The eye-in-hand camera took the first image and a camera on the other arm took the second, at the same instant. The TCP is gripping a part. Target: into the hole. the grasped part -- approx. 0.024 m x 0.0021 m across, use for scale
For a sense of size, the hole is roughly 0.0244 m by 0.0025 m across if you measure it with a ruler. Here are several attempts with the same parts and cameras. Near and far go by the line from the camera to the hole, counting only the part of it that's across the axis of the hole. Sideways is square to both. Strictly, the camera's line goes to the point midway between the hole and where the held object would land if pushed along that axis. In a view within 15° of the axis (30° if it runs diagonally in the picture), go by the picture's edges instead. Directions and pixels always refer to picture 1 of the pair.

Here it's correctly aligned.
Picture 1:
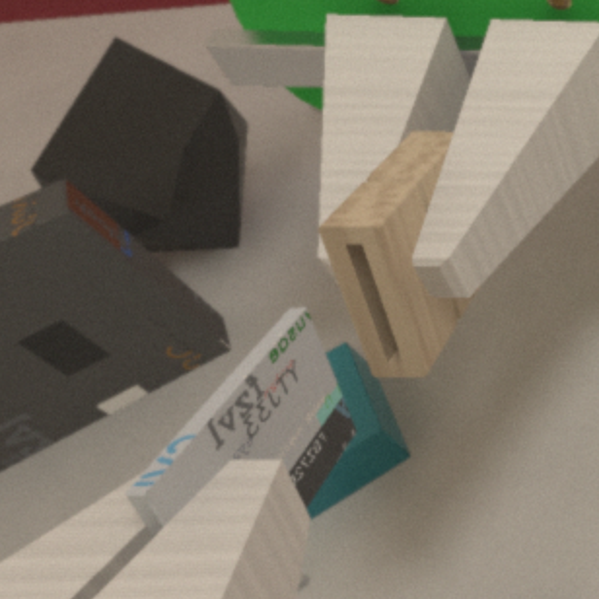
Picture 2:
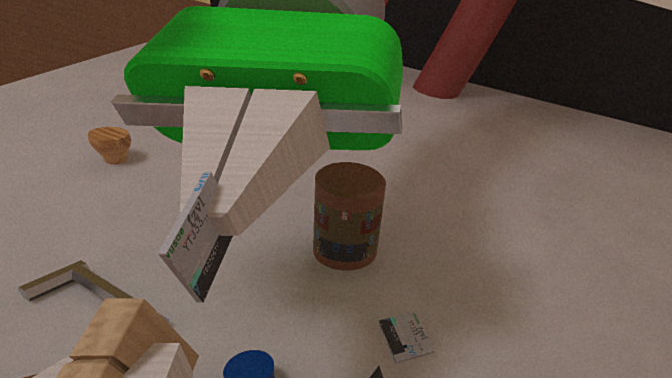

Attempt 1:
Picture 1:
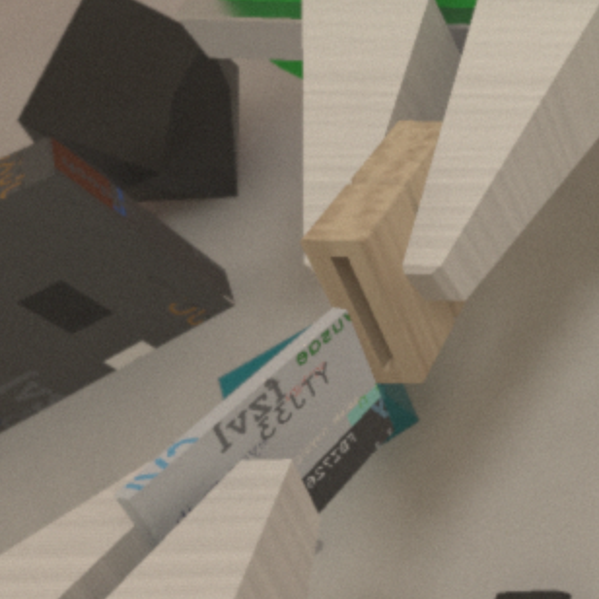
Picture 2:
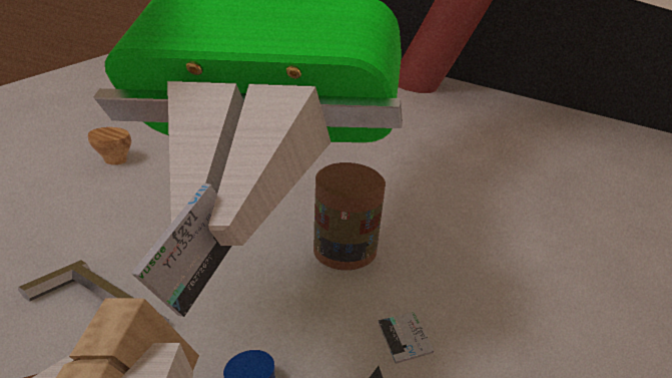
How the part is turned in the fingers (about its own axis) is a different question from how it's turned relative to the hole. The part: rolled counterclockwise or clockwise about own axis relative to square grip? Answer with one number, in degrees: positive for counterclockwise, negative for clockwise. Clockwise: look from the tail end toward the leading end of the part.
-0.5
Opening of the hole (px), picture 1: (366, 316)
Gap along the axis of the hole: 10 mm
